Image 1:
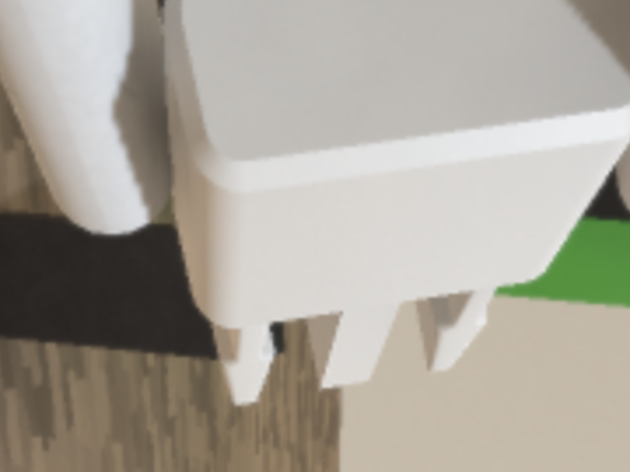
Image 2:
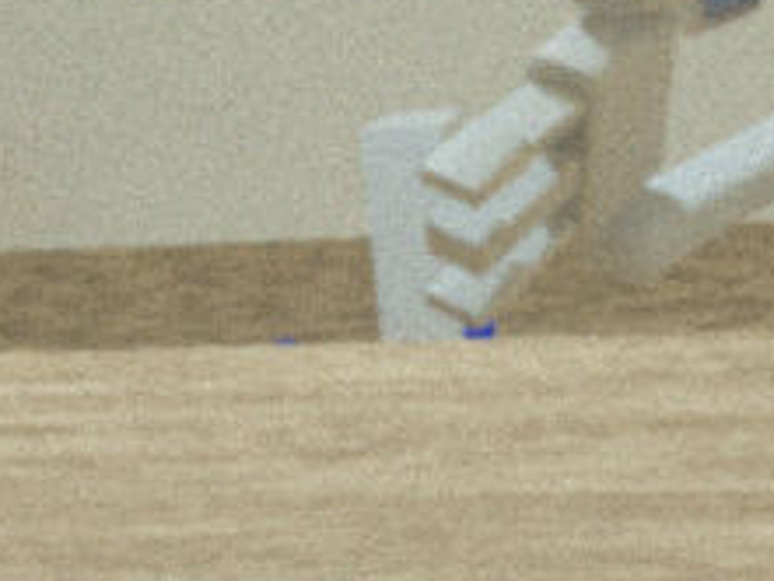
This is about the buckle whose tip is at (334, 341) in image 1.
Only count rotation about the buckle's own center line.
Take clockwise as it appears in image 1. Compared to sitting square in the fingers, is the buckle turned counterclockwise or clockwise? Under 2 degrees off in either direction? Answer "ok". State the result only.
Counterclockwise
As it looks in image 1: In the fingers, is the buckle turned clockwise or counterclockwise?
Counterclockwise
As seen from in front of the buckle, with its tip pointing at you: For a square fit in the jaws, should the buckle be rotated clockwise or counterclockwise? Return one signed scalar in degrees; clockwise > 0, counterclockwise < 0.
-12
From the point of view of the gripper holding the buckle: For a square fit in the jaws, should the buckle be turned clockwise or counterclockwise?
Clockwise
